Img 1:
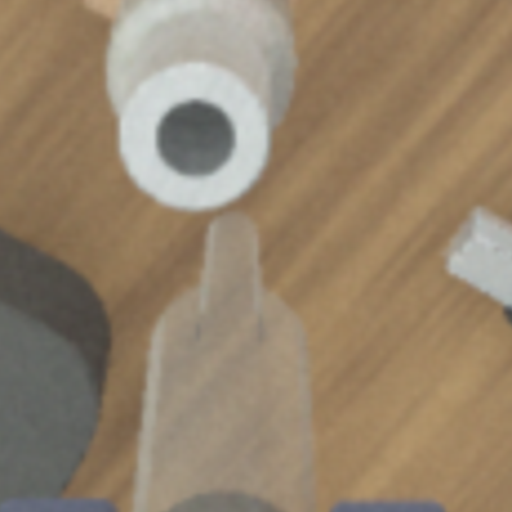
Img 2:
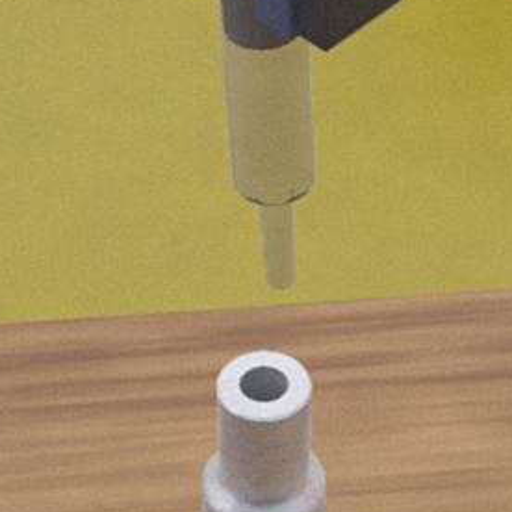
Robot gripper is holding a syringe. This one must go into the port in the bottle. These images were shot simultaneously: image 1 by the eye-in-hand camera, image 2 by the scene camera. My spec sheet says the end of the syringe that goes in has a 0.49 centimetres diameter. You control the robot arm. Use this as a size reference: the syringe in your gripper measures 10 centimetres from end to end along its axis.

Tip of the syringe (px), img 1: (232, 234)
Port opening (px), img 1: (195, 138)
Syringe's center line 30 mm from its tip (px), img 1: (227, 425)
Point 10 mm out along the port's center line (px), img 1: (192, 173)
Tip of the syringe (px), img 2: (280, 279)
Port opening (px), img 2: (264, 384)
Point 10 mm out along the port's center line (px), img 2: (264, 336)
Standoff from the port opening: 24.2 mm
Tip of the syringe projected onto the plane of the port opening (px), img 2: (279, 397)
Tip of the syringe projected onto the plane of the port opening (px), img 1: (234, 142)
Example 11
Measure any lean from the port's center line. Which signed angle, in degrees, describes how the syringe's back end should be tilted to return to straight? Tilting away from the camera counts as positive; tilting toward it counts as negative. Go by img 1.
-4.0°
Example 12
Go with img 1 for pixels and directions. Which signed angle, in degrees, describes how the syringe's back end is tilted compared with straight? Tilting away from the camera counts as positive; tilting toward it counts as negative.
+4.0°
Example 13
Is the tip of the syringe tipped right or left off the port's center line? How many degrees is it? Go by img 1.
Right, 0.1 degrees
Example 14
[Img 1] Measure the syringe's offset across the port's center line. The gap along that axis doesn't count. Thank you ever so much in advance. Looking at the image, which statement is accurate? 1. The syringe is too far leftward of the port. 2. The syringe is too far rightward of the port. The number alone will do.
2
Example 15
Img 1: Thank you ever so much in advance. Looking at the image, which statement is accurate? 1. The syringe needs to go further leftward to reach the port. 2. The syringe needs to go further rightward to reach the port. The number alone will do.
1
